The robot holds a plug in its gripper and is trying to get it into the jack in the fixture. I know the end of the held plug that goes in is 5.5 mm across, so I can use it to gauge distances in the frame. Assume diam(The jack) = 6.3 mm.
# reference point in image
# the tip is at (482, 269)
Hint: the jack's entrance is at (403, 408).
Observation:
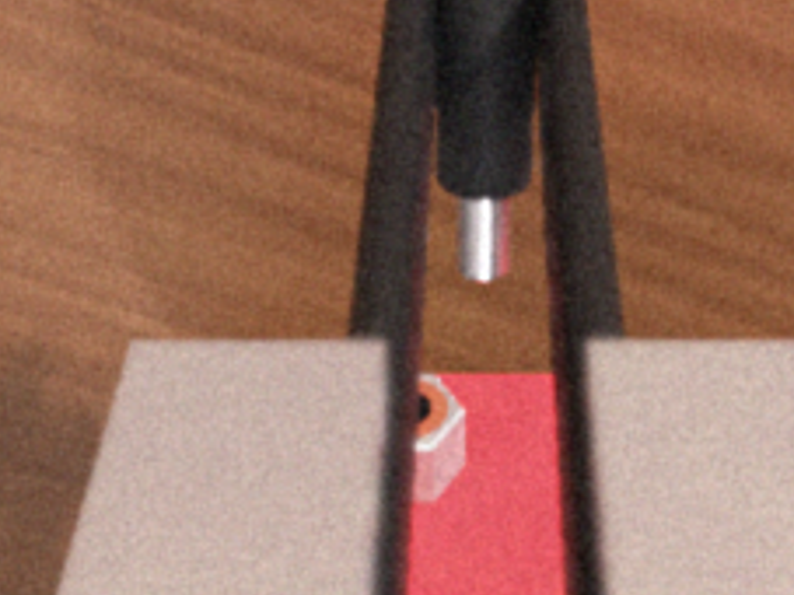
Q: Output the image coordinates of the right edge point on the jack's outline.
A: (432, 408)

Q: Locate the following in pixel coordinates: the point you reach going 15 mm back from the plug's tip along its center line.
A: (484, 137)

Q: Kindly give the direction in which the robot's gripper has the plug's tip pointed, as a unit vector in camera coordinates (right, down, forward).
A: [-0.01, 0.88, 0.48]

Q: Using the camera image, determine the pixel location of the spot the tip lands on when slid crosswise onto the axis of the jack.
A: (399, 217)

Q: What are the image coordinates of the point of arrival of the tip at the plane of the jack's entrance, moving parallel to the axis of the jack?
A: (481, 464)

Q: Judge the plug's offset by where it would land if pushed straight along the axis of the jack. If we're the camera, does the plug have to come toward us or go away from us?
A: away from us

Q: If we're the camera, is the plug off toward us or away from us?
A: toward us

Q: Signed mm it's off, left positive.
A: -8.2 mm

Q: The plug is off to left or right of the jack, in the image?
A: Right

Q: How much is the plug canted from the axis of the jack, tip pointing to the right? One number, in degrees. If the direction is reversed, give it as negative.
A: 0

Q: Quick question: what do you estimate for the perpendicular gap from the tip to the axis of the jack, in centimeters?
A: 1.19 cm
